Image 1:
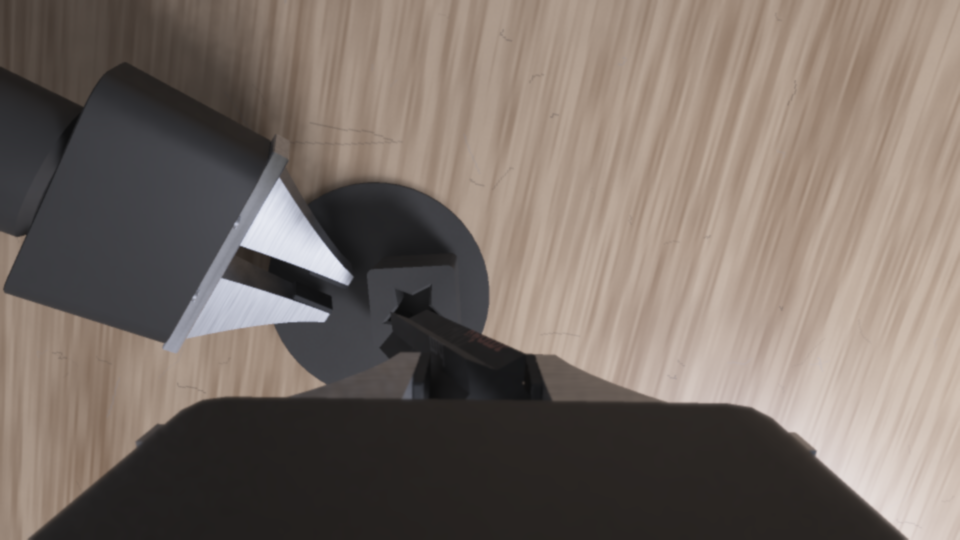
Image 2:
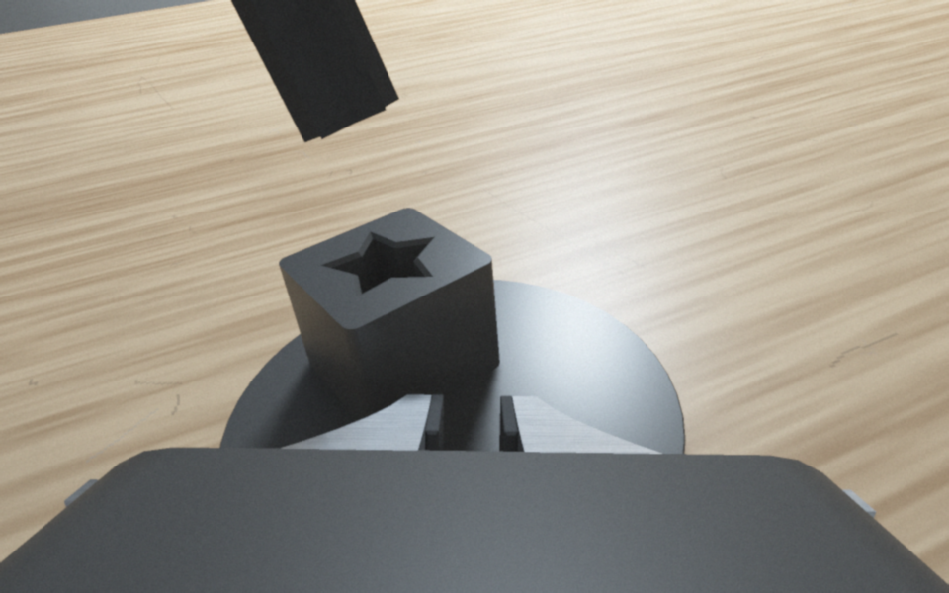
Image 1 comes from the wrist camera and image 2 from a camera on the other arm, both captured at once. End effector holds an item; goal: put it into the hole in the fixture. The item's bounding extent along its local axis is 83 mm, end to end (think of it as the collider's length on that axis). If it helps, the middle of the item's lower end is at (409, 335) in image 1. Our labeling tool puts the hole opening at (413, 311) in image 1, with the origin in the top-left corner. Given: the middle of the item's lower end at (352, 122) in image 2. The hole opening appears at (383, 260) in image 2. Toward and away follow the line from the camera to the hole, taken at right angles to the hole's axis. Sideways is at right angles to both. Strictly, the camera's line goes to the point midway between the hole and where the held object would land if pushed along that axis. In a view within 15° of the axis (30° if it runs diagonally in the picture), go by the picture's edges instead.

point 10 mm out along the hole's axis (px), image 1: (410, 318)
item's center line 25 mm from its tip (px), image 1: (426, 348)
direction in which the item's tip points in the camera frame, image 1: [-0.34, -0.04, 0.94]
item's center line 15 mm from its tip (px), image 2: (315, 44)
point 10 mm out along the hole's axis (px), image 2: (375, 219)
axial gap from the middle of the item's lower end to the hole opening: 30.5 mm
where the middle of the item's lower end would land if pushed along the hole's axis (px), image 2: (379, 255)
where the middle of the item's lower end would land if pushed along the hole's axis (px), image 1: (419, 311)

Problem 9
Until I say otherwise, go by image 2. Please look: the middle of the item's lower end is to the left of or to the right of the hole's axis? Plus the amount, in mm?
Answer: 0.6 mm left

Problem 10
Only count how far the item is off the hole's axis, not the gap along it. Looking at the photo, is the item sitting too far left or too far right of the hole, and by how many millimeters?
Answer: Too far left, 0.6 mm

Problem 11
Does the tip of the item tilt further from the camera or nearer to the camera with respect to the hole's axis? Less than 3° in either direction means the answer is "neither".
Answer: nearer

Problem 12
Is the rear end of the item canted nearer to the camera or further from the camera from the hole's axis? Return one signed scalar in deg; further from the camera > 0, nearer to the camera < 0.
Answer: 16

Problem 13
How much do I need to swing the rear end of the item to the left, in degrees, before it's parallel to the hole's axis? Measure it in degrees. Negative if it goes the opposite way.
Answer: -15

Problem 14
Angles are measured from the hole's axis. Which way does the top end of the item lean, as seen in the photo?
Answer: Left

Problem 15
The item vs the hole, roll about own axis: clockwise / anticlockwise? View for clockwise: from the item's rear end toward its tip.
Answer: clockwise

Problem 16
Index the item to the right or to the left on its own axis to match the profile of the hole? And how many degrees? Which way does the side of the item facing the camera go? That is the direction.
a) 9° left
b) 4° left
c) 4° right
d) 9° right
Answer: c

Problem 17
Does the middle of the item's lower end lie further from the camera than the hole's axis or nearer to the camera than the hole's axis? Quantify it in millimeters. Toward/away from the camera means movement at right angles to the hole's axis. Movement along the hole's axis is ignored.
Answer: 2.1 mm further

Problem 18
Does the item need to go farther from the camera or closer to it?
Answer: Closer to the camera, by 2.1 mm.

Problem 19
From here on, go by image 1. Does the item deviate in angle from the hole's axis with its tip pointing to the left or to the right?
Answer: left

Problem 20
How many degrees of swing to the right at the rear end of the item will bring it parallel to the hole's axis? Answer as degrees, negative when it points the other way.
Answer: -14
